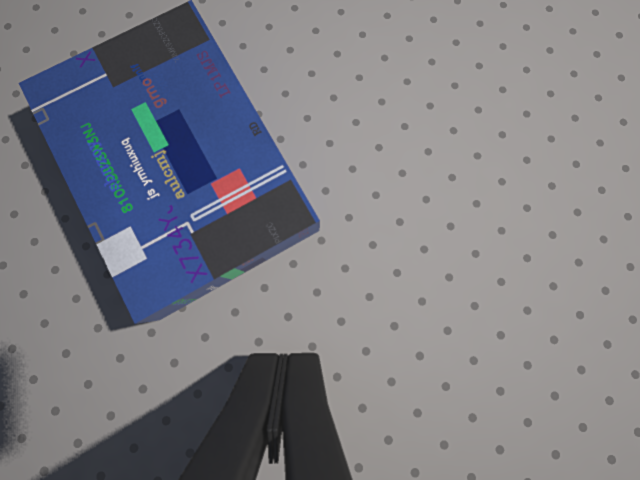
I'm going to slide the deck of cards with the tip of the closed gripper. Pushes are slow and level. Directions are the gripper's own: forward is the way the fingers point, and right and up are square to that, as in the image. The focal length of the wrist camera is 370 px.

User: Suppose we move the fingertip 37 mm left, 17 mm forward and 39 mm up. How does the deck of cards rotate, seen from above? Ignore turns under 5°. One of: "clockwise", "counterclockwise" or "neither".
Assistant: clockwise
